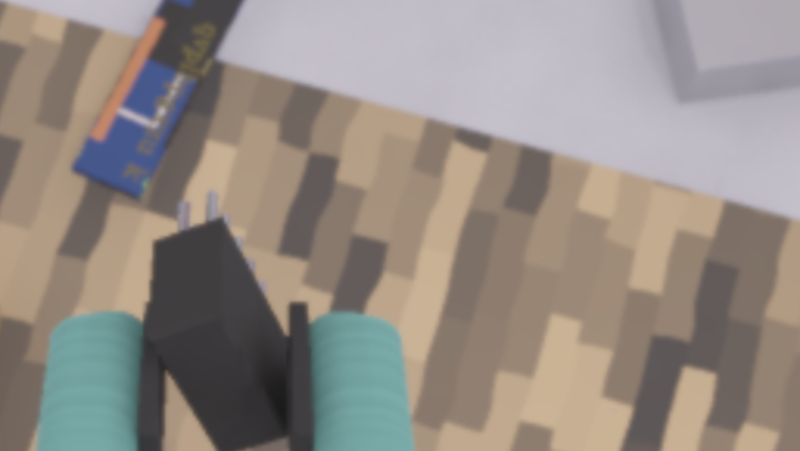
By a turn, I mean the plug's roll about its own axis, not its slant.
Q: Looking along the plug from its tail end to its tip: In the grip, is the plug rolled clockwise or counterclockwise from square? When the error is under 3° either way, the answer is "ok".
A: Counterclockwise
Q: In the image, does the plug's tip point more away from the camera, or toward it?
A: Away
